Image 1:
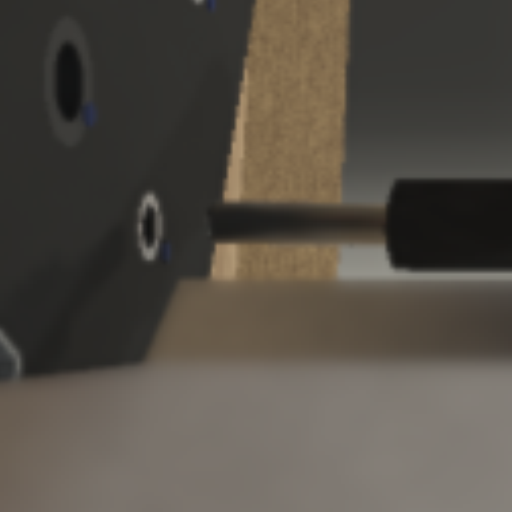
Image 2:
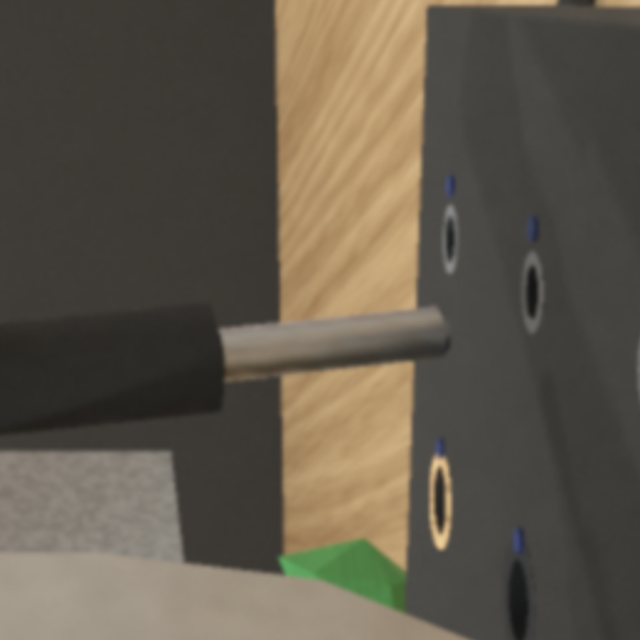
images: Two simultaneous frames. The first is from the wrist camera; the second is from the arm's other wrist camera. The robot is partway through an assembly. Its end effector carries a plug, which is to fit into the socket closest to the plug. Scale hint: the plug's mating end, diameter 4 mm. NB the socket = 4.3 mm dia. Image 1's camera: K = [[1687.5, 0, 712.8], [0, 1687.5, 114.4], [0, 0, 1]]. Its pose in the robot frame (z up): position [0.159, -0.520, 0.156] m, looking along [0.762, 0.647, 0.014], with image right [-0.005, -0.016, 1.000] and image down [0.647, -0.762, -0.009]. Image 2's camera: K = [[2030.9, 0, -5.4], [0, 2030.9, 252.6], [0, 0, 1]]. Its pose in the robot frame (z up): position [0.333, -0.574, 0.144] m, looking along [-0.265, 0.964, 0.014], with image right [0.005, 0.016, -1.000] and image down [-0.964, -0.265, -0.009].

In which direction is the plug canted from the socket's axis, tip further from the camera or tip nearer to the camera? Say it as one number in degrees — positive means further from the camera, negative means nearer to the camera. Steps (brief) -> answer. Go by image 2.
If it were straight, the plug would be seen about 78° from end-on
It's seen about 75° from end-on
Its rear end leans 78 - 75 = 3° nearer to the camera, so its tip points further from the camera
=> +3
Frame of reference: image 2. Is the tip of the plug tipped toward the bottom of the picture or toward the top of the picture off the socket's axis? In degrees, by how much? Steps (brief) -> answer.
Tip at [445, 331]
30 mm back along its center line: [55, 373]
If it were straight, that would be at [52, 327]
The difference has a component of 44.8 px toward the bottom of the picture
At about 13.16 px/mm, that's 44.8 / 13.16 = 3.4 mm
Its rear end leans asin(3.4 / 30) = 7° that way, so its tip points toward the top of the picture
=> up, 7°
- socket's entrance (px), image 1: [149, 226]
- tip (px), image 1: [211, 222]
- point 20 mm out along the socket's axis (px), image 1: [360, 224]
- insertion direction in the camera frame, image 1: [-1.00, 0.01, -0.01]
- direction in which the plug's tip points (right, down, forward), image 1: [-0.99, 0.00, 0.11]
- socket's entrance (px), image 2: [532, 292]
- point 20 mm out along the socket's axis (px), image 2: [271, 290]
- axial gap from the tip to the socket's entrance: 6.8 mm
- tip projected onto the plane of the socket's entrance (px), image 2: [535, 332]
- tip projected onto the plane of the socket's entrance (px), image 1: [138, 223]
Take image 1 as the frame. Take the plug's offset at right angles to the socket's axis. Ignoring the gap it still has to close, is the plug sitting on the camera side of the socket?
Yes
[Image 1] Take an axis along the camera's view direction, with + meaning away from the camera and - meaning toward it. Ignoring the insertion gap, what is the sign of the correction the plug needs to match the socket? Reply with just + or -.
+
